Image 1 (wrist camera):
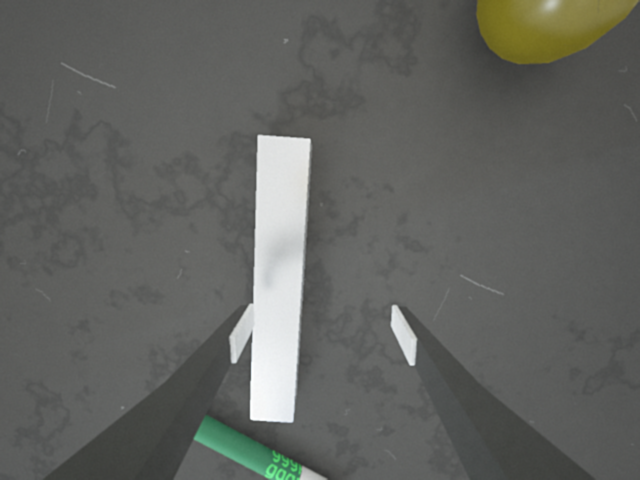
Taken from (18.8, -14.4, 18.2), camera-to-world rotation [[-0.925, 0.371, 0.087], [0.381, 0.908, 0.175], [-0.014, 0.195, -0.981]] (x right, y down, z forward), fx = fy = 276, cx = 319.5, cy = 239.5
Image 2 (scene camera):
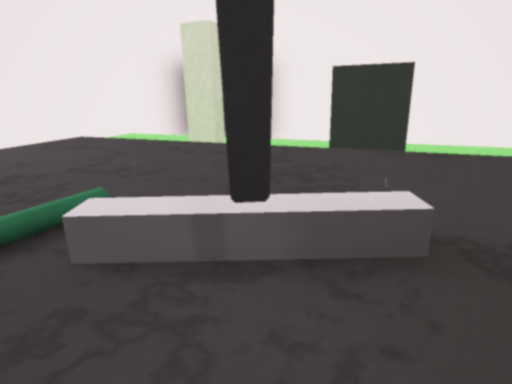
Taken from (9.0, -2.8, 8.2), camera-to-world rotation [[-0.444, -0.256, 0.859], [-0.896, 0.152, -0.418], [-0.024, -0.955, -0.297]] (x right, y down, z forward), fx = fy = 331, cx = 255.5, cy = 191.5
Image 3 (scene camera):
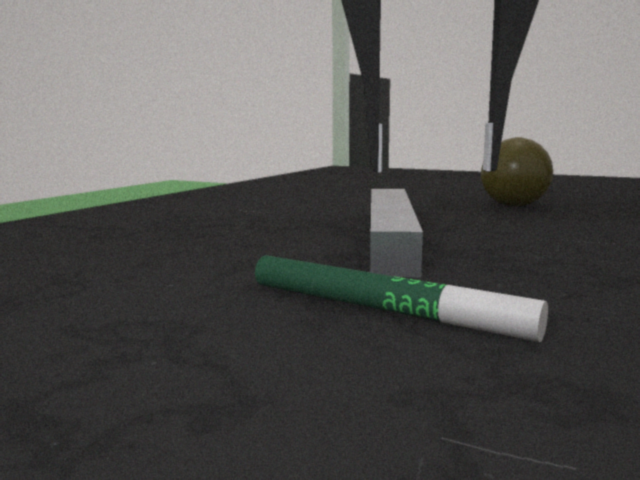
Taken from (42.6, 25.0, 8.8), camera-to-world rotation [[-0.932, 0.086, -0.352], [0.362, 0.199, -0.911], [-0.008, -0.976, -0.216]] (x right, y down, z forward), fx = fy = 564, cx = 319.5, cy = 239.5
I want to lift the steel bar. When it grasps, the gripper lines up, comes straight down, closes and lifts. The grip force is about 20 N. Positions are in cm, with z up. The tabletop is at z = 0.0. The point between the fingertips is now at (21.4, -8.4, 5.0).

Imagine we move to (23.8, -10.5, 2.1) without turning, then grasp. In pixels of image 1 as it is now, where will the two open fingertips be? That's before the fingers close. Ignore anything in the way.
(215, 276) and (330, 277)

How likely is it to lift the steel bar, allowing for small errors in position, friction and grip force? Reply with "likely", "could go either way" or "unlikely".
could go either way
